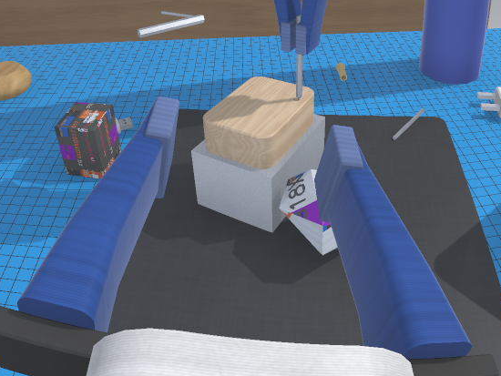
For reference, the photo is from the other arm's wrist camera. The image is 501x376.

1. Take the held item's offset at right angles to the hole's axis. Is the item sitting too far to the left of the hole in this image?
No
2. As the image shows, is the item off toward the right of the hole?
Yes
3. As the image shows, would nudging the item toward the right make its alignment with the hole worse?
Yes
